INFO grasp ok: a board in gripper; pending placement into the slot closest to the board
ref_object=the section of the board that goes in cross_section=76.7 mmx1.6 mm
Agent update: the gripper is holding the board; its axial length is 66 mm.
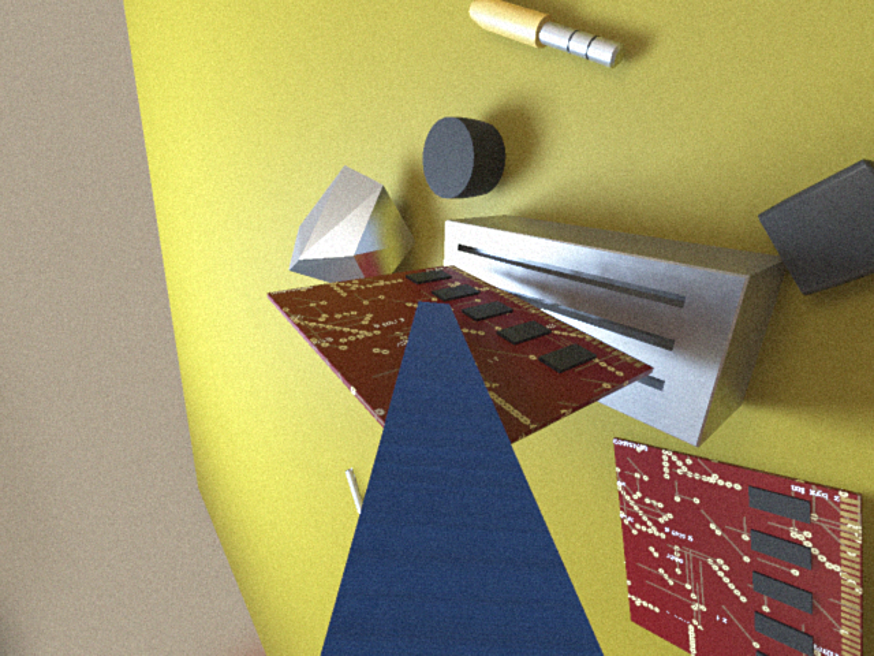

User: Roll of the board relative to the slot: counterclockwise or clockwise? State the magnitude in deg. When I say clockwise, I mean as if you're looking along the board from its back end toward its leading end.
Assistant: clockwise, 7°
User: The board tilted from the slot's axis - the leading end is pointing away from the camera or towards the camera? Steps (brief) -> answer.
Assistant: Leading end at [533, 307]
50 mm back along its center line: [390, 345]
If it were straight, that would be at [397, 349]
The difference has a component of 5.6 px away from the camera
At about 2.28 px/mm, that's 5.6 / 2.28 = 2.5 mm
Its back end leans asin(2.5 / 50) = 3° that way, so its leading end points towards the camera
So: towards
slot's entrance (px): [542, 304]
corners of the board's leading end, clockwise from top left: [456, 265], [648, 364], [646, 369], [456, 269]
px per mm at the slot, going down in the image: 3.3
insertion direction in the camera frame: [0.76, -0.22, 0.61]
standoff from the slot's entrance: 4.8 mm
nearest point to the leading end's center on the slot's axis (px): [532, 307]
